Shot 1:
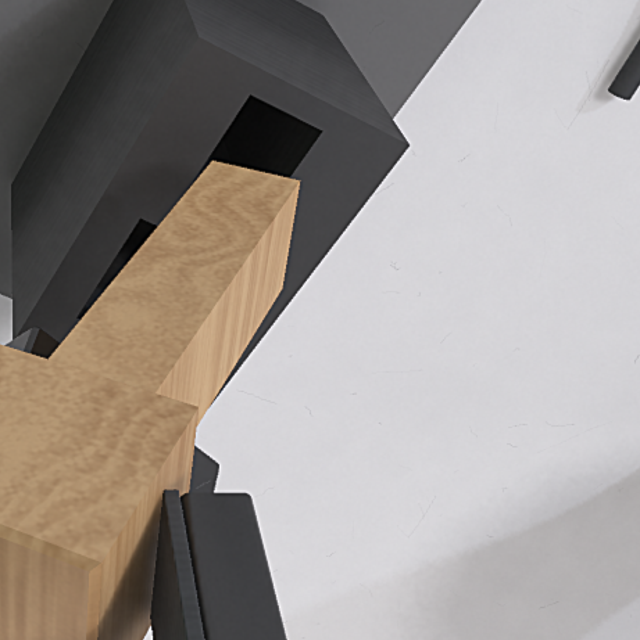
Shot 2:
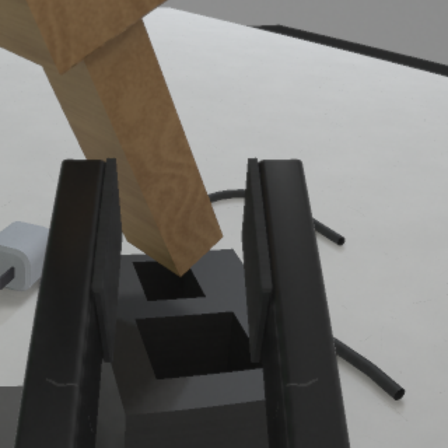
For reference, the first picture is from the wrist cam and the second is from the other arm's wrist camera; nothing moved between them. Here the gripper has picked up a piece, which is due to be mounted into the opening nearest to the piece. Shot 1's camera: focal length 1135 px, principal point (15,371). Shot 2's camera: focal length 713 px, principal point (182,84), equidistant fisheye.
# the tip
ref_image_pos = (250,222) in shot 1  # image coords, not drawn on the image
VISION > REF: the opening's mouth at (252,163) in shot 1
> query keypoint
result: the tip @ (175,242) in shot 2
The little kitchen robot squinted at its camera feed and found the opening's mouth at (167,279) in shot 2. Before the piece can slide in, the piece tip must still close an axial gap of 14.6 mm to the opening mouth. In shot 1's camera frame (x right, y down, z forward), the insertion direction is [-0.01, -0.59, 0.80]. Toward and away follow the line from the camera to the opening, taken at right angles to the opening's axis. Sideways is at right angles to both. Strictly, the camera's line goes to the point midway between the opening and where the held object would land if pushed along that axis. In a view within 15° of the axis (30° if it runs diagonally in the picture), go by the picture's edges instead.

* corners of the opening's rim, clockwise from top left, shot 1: (250,94), (323,131), (255,227), (184,194)
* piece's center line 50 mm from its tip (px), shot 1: (144,371)
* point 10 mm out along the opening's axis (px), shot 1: (262,187)
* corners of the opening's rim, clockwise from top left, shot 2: (132,262), (185,259), (206,297), (147,301)
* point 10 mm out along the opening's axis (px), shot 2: (169,248)
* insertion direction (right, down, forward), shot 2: [-0.06, 0.97, 0.23]
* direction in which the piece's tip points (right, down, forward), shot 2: [0.28, 0.80, 0.54]
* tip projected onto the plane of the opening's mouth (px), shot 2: (172,288)
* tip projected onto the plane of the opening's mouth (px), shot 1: (237,186)
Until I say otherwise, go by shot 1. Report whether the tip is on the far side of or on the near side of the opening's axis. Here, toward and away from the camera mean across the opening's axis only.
far side
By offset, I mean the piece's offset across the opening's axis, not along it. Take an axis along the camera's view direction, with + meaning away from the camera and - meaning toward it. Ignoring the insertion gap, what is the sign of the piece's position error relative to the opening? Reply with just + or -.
+
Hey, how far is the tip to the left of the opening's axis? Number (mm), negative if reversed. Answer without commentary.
4.3
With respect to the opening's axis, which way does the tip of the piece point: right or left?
right
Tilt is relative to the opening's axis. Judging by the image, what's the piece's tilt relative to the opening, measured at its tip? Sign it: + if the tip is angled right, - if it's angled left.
27°
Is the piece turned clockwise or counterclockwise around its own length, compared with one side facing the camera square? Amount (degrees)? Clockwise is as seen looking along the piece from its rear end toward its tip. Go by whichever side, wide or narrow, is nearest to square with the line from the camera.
counterclockwise, 24 deg
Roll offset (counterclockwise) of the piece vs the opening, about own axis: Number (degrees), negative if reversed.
27
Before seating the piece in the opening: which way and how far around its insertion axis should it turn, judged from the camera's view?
clockwise 27°
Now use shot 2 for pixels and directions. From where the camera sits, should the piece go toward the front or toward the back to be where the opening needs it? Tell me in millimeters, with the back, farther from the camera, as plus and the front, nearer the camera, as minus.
+5.3 mm
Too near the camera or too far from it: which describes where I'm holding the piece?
Too near the camera.
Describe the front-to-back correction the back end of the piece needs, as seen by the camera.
Leaning away from the camera
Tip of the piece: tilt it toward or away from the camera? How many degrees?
Toward, 21°
